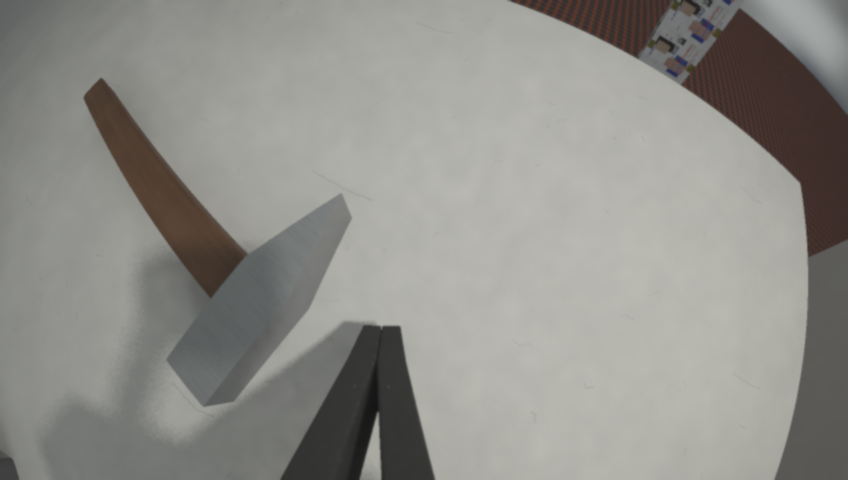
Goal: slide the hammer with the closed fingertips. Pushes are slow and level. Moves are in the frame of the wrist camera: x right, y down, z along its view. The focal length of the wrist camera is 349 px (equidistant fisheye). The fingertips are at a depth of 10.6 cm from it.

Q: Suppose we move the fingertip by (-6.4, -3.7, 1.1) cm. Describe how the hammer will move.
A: It slides, and turns counterclockwise by about 35° (seen from above).
